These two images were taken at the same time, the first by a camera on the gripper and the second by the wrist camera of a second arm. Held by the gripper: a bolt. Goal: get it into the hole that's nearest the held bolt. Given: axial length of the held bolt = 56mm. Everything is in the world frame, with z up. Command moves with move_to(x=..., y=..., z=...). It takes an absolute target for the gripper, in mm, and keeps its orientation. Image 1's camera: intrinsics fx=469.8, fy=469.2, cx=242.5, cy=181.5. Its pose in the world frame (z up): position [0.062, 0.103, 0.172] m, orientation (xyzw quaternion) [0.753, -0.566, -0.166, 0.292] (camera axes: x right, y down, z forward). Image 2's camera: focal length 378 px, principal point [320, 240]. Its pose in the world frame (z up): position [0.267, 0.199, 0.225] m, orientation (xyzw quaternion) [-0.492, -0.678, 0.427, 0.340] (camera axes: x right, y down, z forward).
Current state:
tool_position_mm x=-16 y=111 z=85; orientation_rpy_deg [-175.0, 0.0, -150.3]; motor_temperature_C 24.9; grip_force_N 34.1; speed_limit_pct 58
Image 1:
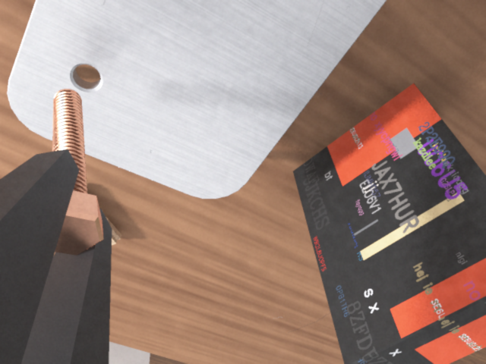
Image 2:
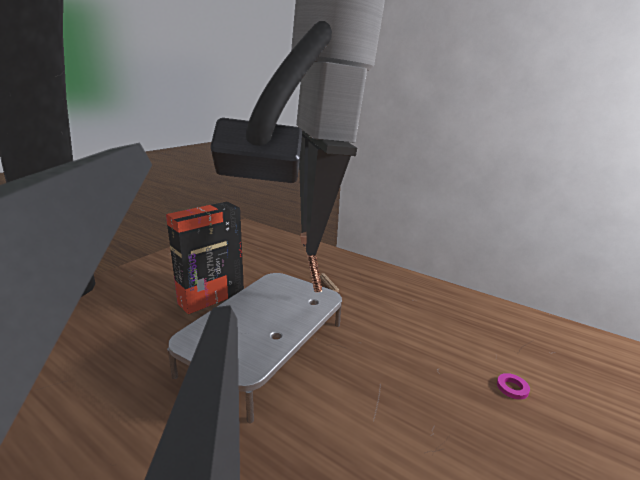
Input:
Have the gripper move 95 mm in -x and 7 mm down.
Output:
move_to(x=-111, y=111, z=78)
